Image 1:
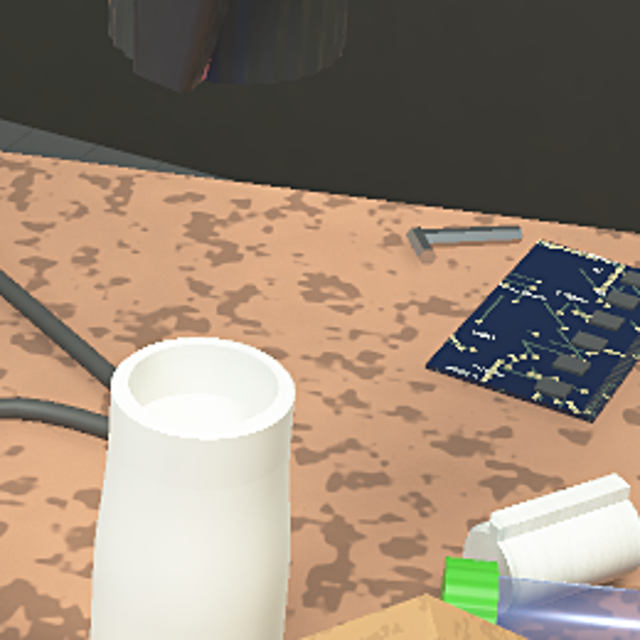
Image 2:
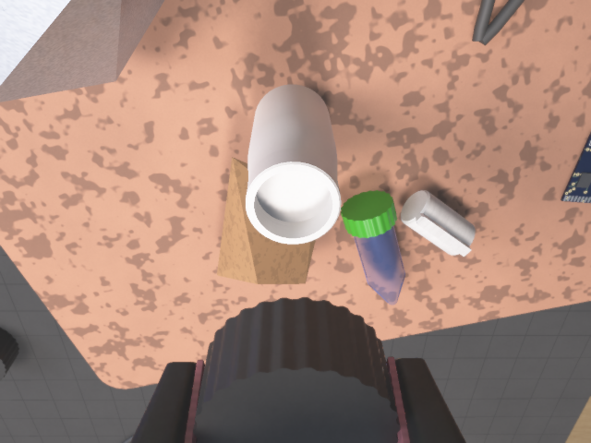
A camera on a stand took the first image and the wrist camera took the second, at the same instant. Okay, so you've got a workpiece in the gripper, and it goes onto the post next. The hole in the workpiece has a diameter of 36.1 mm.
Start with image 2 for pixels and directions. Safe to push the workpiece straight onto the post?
Yes. It's lined up and straight, so slide it straight on.
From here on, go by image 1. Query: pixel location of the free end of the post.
[203, 383]
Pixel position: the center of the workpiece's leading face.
[227, 35]
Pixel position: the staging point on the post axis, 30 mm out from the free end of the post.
[213, 245]
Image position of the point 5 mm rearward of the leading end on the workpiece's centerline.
[229, 9]
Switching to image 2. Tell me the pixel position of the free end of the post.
[293, 206]
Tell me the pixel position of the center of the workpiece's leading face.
[295, 363]
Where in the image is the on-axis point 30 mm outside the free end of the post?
[294, 255]
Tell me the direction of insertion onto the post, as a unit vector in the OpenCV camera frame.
[-0.01, -0.54, 0.84]
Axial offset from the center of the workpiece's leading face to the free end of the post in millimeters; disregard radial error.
72.0 mm
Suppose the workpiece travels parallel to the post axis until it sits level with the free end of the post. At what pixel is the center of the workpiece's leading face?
[293, 206]
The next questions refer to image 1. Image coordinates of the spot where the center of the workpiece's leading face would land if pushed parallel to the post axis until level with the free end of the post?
[204, 383]
